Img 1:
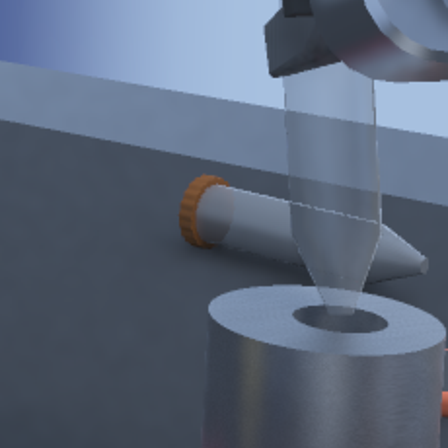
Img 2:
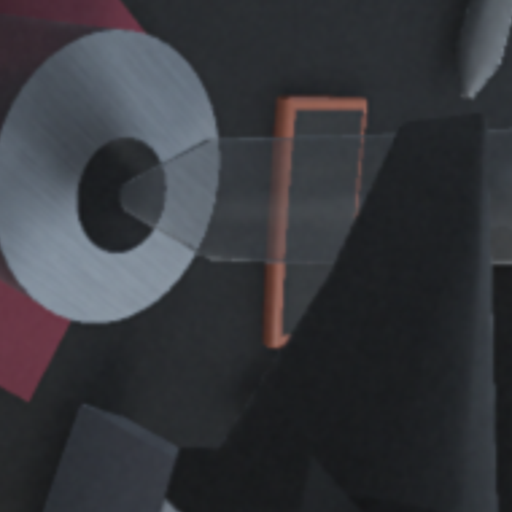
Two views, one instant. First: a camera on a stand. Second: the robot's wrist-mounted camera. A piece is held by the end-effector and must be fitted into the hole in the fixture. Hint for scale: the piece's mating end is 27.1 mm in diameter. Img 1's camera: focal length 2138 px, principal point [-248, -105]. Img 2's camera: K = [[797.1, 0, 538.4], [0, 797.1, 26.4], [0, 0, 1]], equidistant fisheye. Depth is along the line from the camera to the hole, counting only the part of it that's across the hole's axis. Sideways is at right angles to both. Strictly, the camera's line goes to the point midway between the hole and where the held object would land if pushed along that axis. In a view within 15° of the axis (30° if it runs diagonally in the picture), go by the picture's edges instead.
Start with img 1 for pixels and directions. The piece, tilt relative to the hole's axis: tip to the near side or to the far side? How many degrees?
16° to the near side
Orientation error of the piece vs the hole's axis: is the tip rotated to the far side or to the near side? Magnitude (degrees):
16° to the near side
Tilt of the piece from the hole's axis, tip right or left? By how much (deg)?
6° right
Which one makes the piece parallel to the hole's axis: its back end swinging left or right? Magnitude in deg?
6° right
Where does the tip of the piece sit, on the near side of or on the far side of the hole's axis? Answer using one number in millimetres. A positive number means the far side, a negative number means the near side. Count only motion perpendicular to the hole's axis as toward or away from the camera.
0.5
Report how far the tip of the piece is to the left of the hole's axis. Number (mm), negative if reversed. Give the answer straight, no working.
-0.1
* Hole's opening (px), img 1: [340, 318]
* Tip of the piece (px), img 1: [340, 314]
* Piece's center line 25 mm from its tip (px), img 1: [336, 231]
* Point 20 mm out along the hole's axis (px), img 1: [343, 254]
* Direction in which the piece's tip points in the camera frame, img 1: [0.00, 0.98, -0.20]
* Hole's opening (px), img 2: [123, 195]
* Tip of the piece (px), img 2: [127, 197]
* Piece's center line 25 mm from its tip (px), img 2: [216, 199]
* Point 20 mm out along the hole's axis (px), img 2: [178, 214]
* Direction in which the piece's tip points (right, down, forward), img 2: [-0.99, 0.07, 0.12]
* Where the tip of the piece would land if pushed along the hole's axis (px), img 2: [124, 195]
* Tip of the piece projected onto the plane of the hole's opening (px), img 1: [340, 318]
